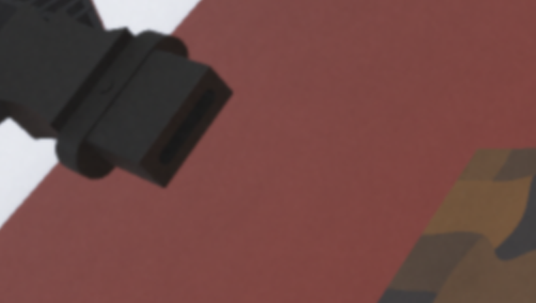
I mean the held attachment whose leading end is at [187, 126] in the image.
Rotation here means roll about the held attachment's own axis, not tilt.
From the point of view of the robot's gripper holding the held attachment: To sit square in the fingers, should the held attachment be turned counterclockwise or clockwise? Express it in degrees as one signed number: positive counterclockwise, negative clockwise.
20.0
